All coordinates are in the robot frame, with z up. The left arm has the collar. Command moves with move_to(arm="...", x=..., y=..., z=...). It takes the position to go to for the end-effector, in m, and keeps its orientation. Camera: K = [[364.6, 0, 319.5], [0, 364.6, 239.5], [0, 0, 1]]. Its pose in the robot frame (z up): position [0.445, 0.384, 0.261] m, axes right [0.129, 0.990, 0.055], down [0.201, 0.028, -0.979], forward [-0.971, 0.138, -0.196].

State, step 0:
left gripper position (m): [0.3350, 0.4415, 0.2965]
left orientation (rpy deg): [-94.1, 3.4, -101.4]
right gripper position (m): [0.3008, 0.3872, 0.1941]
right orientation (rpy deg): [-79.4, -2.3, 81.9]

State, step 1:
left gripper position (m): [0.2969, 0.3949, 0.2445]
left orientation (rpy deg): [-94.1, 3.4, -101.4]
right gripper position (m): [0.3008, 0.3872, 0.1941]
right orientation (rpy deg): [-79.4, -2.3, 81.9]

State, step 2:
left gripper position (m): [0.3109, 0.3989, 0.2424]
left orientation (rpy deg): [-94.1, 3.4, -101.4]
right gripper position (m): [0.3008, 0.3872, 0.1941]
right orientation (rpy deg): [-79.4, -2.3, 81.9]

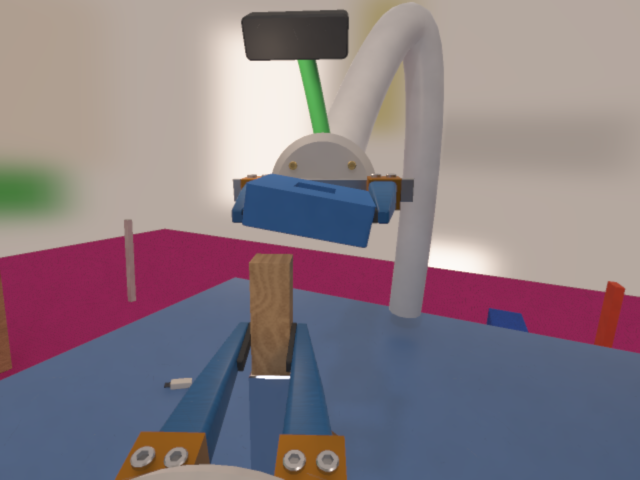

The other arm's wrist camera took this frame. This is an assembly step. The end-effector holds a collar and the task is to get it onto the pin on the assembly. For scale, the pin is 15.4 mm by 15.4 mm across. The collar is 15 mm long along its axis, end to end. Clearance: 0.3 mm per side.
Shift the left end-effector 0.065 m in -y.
move_to(arm="left", x=0.3109, y=0.3339, z=0.2424)

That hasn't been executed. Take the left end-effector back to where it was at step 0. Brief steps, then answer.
Now at [0.3109, 0.3989, 0.2424]
Move by [0.0241, 0.0426, 0.0541]
x: 0.3109 + 0.0241 = 0.3350
y: 0.3989 + 0.0426 = 0.4415
z: 0.2424 + 0.0541 = 0.2965
Answer: move_to(arm="left", x=0.3350, y=0.4415, z=0.2965)

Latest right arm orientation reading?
[-79.4, -2.3, 81.9]
